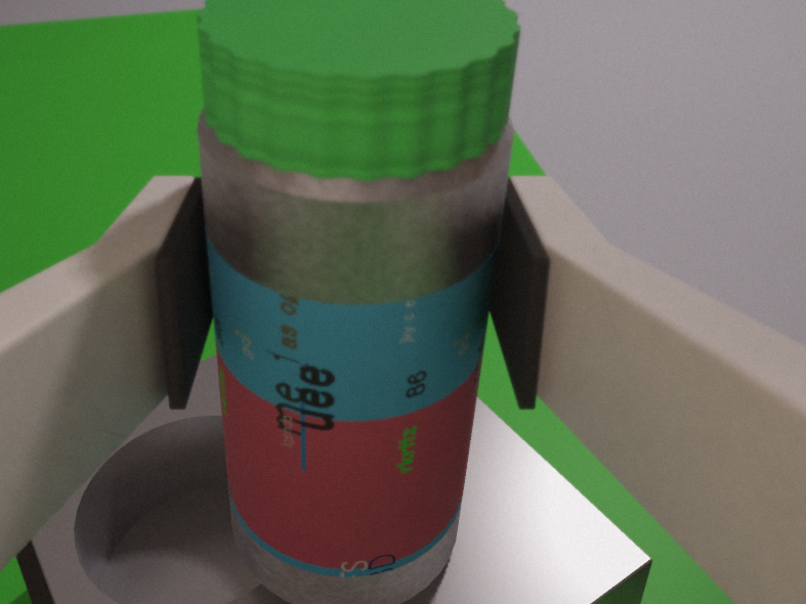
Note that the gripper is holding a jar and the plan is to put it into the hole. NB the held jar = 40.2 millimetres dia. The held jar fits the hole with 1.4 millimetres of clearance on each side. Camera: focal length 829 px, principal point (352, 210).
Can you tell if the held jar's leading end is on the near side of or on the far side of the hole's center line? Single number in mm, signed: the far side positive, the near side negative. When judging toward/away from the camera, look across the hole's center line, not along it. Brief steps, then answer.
Bottom at (345, 515), hole at (193, 503)
Gap along the axis ≈ 1.1 mm
Pushed straight in, it lands at (345, 519)
Its miss has a component of 44.1 px to the near side
Scale that way ≈ 4.6 px/mm
Offset = 44.1 / 4.6 = 9.6 mm
=> -9.6

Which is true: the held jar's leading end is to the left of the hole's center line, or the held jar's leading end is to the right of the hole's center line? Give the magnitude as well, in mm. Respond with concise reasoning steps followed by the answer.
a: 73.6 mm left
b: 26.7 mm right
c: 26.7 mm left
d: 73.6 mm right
Bottom at (345, 515), hole at (193, 503)
Gap along the axis ≈ 1.1 mm
Pushed straight in, it lands at (345, 519)
Its miss has a component of 148.1 px right
Scale that way ≈ 5.54 px/mm
Offset = 148.1 / 5.54 = 26.7 mm
=> b

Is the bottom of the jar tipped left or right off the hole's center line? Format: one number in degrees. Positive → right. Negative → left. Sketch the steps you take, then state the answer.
Bottom at (345, 515)
50 mm back along its center line: (351, 297)
If it were straight, that would be at (332, 300)
The difference has a component of 18.5 px right
At about 6.77 px/mm, that's 18.5 / 6.77 = 2.7 mm
Its rear end leans asin(2.7 / 50) = 3° that way, so its bottom points left
=> -3
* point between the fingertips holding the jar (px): (352, 242)
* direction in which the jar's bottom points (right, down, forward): [-0.02, 0.84, 0.54]
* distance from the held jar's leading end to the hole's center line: 28.4 mm
